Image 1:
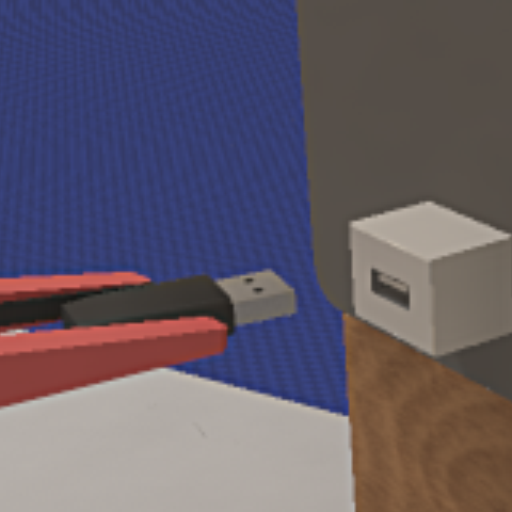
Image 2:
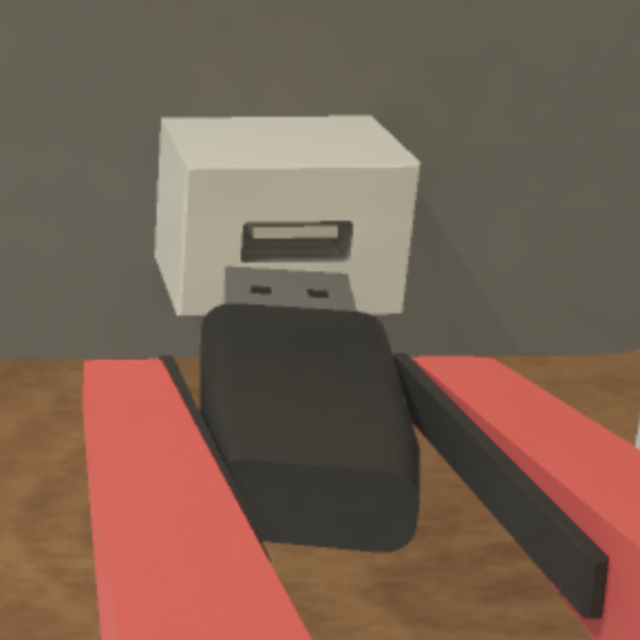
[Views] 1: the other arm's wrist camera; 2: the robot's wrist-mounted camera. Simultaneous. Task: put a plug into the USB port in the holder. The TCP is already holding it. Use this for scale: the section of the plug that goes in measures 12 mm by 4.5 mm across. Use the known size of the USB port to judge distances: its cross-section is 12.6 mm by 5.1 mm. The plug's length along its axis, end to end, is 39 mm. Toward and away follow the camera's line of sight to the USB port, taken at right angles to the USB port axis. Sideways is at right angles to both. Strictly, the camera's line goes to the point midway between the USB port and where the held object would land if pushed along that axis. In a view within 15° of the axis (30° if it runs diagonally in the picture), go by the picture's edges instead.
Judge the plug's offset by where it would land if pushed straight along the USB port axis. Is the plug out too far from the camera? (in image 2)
No
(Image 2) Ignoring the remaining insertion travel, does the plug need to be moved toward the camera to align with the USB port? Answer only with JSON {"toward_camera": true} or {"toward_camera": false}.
{"toward_camera": false}
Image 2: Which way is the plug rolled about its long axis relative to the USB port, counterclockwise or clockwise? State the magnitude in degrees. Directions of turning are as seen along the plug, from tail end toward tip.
0°
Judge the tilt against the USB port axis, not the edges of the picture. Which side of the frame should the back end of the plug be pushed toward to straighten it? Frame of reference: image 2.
Right
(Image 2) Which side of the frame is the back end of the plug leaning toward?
Left
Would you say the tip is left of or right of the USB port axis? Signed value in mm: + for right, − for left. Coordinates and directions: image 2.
-3.7
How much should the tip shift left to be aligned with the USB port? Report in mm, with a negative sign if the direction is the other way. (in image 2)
-3.7
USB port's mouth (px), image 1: (390, 289)
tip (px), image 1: (284, 291)
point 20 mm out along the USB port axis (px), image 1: (297, 316)
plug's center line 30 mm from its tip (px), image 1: (122, 323)
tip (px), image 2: (284, 289)
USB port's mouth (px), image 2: (296, 242)
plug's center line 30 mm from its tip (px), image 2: (304, 443)
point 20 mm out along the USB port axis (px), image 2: (346, 317)
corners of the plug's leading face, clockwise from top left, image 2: (224, 264), (348, 272), (344, 313), (221, 305)
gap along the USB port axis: 18.8 mm
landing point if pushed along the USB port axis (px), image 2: (244, 221)
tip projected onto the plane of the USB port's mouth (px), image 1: (371, 266)
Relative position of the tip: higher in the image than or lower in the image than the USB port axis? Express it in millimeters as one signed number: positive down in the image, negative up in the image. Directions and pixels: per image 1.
-4.9
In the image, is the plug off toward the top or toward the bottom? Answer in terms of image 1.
Top
